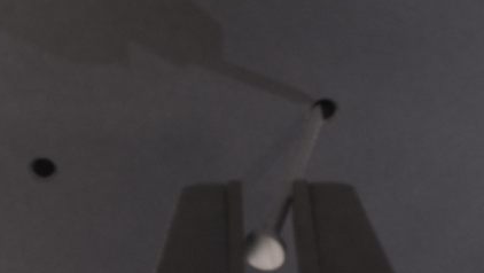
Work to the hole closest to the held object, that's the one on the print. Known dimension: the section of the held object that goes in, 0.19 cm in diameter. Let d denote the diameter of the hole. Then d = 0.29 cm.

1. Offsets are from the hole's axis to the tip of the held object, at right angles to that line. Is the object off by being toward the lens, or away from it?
Toward the lens, 1 mm.

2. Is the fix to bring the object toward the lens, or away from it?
Away from the lens, 1 mm.

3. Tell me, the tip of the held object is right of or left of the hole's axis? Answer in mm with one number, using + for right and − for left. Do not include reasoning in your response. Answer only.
-1

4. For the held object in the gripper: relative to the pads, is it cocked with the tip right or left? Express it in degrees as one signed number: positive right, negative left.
17
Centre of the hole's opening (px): (324, 111)
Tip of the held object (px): (319, 105)
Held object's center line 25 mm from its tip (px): (270, 233)
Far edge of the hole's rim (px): (326, 121)
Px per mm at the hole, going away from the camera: 7.0
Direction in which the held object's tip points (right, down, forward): [0.27, -0.43, 0.86]
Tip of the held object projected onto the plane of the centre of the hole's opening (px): (319, 104)
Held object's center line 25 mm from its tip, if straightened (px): (343, 230)
